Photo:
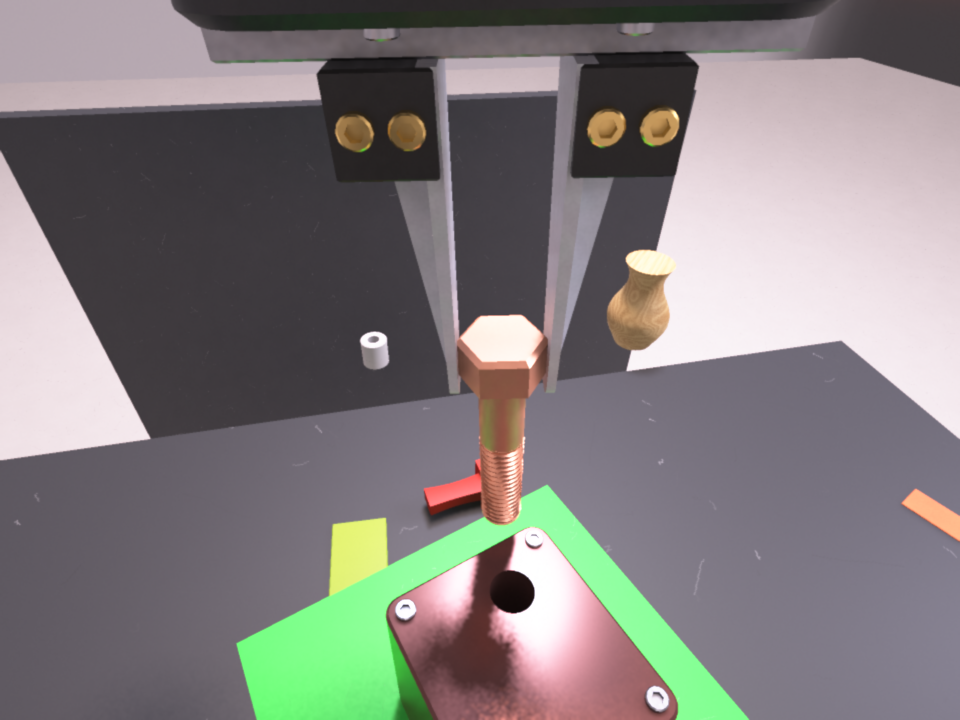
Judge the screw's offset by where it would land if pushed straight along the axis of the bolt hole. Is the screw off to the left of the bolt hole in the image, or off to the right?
It's off to the left.
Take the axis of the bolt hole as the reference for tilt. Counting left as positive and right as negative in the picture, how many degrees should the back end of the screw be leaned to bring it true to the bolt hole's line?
-2°
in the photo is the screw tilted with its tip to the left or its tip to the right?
right
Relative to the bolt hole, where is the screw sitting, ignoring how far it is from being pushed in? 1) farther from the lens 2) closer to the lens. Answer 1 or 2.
1
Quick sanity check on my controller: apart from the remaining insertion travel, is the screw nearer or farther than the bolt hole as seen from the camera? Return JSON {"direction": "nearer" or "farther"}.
{"direction": "farther"}
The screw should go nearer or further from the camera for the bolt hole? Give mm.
Nearer, 21 mm.
